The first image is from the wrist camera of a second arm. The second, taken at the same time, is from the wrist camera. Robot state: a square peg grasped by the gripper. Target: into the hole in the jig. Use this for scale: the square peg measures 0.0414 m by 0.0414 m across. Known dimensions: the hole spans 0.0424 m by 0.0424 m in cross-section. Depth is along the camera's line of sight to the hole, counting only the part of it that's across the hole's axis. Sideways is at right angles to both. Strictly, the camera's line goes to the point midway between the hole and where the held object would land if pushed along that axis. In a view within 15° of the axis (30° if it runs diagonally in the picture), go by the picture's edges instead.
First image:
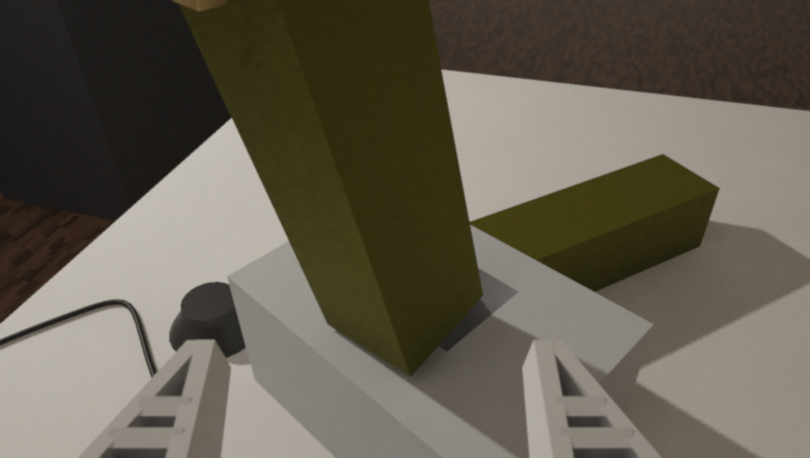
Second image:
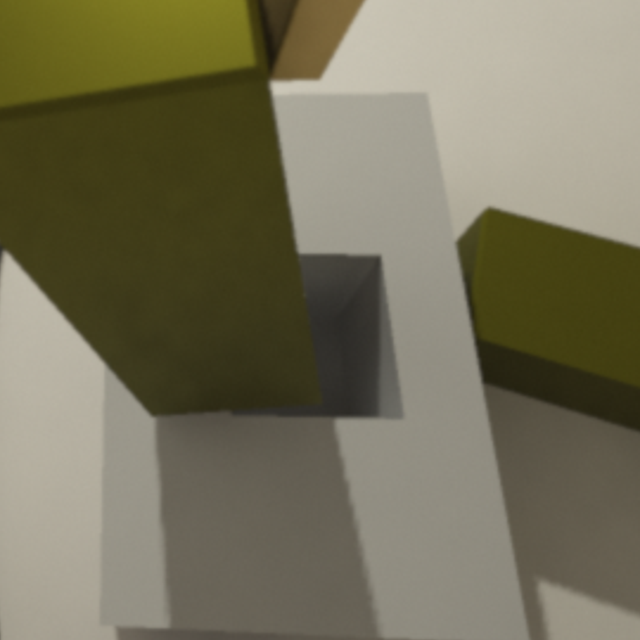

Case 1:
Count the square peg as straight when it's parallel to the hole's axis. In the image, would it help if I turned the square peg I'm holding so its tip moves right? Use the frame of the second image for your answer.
No

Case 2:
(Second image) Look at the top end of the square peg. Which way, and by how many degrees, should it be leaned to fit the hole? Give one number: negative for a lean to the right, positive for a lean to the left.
-11°

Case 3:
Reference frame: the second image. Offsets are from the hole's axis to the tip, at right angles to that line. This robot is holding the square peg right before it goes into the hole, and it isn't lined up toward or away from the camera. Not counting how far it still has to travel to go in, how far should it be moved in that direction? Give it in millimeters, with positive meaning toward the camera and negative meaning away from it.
-10.5 mm

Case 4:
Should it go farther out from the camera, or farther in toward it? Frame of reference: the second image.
Farther out from the camera, 10.5 mm.

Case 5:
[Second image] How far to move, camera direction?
10.5 mm away from the camera.

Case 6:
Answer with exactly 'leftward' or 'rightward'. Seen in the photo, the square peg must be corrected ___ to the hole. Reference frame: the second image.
rightward

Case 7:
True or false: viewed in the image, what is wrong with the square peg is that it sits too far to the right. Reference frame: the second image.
False

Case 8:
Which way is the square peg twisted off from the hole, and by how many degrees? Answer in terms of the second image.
Counterclockwise, 3°
